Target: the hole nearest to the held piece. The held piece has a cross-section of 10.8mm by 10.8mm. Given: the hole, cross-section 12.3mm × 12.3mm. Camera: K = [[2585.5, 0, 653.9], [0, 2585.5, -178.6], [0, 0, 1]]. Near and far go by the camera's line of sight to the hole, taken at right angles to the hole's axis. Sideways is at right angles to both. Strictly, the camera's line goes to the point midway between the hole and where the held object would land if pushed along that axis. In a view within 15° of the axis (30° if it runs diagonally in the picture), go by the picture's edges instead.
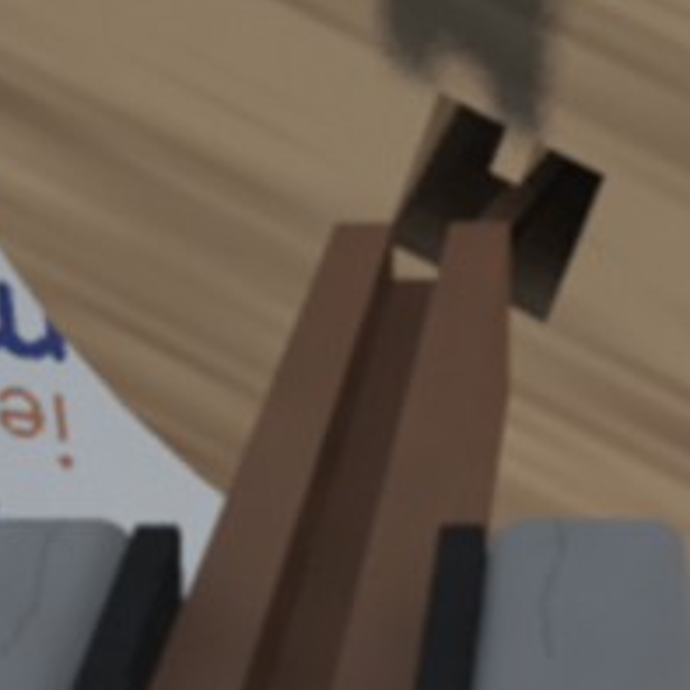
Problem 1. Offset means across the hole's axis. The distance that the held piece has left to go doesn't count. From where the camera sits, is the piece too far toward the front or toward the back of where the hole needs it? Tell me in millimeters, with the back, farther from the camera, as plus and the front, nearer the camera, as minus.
+2 mm

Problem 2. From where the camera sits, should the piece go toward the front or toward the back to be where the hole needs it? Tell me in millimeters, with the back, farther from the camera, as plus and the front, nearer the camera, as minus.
-2 mm

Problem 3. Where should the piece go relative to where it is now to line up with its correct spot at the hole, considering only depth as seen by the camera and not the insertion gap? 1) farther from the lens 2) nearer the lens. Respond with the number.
2

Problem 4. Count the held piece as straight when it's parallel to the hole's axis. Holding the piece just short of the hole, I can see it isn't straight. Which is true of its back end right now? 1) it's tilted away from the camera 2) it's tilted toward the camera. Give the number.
2

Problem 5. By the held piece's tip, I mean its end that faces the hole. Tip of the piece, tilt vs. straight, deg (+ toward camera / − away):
-18.5°

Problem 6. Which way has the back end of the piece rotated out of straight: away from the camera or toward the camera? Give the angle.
Toward the camera, 18.5°

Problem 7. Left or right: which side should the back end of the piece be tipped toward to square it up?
Left

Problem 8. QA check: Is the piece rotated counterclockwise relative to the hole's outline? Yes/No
Yes

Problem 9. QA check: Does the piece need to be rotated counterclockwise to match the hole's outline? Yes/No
No

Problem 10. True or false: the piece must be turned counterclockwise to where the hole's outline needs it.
False
